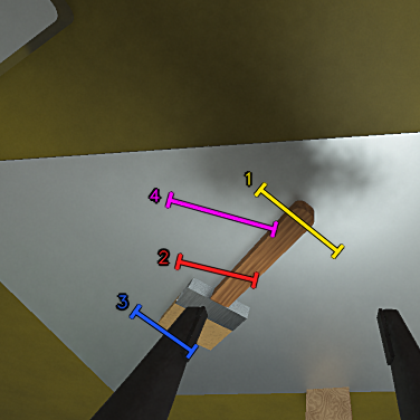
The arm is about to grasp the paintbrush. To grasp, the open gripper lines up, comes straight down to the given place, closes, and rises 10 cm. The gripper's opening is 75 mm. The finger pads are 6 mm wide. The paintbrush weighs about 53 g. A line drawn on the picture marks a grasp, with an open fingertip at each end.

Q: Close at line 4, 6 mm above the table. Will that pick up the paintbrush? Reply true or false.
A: false
